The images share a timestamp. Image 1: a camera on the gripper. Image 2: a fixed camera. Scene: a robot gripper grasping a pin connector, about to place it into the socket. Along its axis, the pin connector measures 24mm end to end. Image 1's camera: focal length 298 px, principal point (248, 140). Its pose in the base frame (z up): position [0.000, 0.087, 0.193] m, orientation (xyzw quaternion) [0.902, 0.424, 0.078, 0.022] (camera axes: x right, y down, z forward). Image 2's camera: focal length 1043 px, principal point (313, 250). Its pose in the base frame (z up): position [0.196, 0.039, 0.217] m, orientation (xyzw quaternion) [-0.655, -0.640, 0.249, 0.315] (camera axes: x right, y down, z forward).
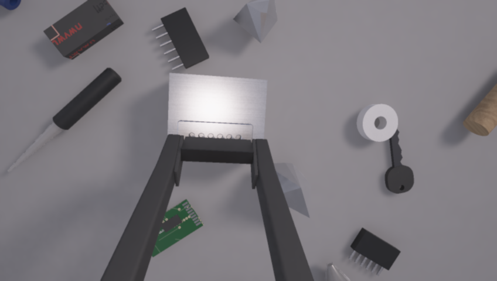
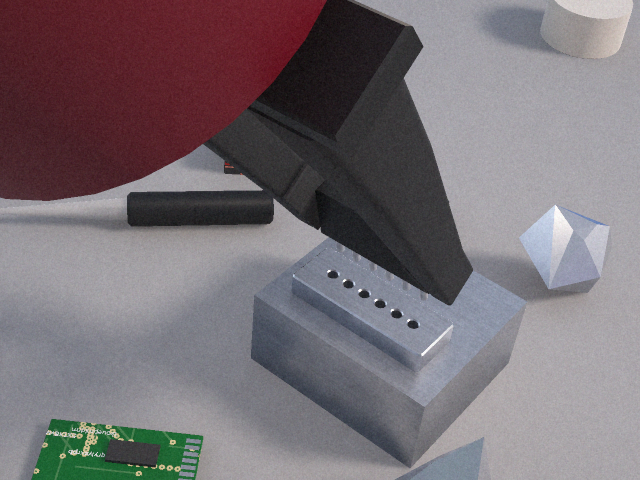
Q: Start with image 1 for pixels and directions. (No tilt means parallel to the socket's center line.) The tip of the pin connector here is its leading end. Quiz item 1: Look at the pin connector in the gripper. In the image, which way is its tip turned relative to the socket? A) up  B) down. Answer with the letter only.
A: A

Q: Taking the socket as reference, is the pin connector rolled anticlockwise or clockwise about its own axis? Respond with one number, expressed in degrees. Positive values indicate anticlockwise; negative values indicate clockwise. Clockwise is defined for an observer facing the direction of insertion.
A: 0
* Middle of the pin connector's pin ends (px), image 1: (218, 138)
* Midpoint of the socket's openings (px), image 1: (215, 136)
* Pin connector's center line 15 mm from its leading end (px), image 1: (217, 149)
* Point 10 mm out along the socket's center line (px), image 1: (215, 138)
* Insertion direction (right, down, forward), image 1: [-0.12, -0.11, 0.99]
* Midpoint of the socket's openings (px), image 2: (372, 298)
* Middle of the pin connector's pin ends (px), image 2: (381, 272)
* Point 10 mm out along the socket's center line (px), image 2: (376, 269)
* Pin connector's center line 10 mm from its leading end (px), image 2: (379, 247)
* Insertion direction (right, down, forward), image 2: [-0.08, 0.73, 0.68]
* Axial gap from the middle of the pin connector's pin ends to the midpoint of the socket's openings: 10 mm
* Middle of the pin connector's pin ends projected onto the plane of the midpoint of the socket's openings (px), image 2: (376, 301)
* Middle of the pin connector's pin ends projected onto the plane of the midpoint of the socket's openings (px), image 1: (217, 136)

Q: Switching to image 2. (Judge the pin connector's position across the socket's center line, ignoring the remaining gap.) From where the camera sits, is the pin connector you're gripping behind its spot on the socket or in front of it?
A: In front

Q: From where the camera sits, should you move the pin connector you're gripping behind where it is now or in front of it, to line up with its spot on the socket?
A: Behind
